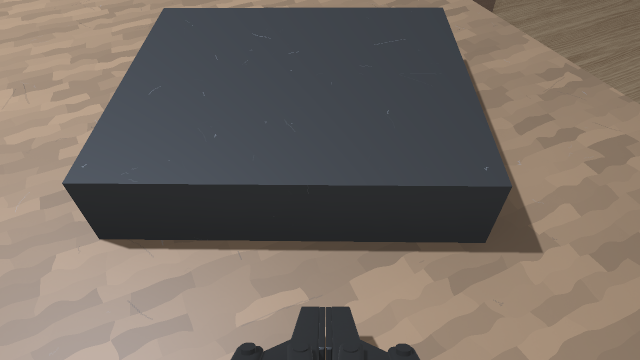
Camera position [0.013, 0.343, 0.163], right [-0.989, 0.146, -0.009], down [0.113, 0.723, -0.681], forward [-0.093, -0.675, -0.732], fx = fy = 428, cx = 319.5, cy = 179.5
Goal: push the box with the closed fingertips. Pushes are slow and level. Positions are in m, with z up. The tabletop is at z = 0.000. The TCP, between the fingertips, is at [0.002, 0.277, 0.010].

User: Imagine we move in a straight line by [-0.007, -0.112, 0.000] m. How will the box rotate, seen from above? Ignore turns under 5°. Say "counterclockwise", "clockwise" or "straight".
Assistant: straight
